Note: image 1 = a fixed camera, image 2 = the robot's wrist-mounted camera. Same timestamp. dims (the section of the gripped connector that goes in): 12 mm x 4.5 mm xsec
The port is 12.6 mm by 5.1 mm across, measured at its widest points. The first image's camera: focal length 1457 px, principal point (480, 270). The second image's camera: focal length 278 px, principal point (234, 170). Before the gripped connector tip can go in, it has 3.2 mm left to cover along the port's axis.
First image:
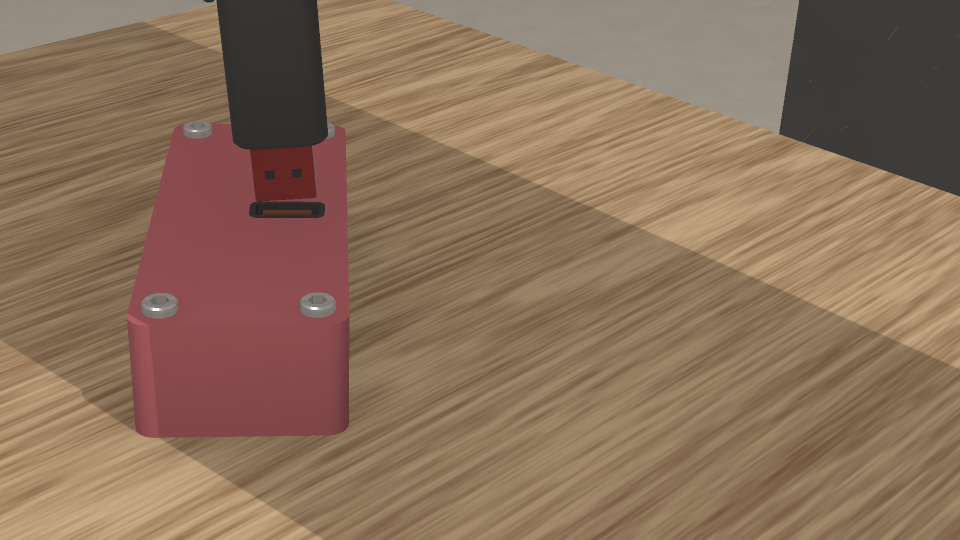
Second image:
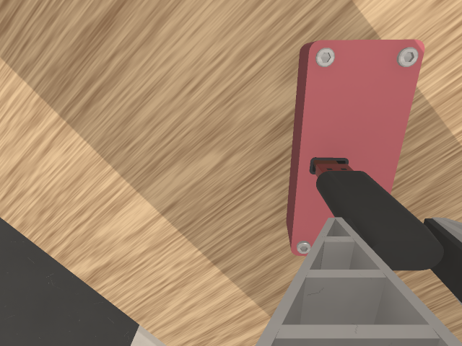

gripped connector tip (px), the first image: (286, 195)
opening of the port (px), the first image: (287, 209)
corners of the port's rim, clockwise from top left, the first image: (255, 204), (318, 204), (318, 215), (254, 215)
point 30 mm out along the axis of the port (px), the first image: (284, 67)
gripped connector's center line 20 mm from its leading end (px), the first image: (277, 101)
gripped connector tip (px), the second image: (330, 169)
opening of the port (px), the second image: (328, 166)
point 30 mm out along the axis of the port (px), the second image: (352, 202)
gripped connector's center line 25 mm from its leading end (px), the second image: (357, 199)
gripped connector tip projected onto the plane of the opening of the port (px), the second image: (329, 166)
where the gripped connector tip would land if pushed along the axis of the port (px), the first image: (286, 209)
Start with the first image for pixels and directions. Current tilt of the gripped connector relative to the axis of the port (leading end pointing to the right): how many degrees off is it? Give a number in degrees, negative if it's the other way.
4.2
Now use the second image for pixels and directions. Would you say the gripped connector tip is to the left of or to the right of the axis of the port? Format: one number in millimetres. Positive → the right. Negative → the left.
0
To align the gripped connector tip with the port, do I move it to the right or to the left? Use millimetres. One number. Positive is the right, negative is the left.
0
